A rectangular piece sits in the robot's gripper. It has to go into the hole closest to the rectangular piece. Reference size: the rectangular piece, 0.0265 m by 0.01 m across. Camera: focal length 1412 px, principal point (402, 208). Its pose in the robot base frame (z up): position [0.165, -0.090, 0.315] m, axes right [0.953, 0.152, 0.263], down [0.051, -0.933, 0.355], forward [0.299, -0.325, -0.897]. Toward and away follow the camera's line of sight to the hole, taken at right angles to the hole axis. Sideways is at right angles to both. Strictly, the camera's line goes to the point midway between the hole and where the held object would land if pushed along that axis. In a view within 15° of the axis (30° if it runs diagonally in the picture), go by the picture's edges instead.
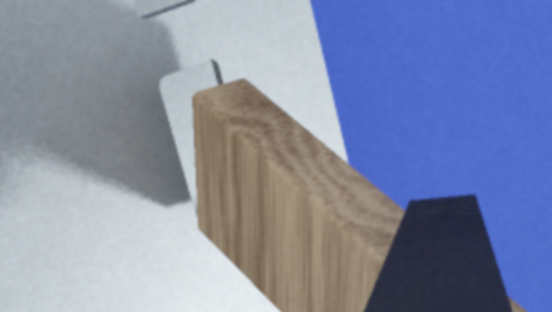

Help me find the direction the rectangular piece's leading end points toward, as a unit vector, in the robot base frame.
[-0.38, 0.15, -0.91]
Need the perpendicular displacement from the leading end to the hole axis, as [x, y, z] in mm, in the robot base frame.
[1.8, -0.3, -0.5]
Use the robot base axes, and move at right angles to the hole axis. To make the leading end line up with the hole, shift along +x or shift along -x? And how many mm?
+x, 1.8 mm
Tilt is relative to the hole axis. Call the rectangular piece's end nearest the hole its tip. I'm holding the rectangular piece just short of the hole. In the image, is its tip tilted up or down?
Up
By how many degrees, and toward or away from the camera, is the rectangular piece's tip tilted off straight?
12 degrees, toward the camera.
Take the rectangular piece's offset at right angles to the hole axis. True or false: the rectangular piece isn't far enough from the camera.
True
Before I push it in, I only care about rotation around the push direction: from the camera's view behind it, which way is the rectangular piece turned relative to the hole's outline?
Clockwise
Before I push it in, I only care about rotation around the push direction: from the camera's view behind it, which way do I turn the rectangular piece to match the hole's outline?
Counterclockwise
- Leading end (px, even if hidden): (219, 154)
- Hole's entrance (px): (208, 144)
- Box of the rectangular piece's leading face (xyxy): [194, 80, 243, 224]
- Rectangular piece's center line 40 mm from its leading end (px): (358, 281)
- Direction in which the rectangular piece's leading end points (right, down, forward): [-0.58, -0.48, 0.66]
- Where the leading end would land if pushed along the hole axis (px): (198, 143)
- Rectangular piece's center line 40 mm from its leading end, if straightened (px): (346, 217)
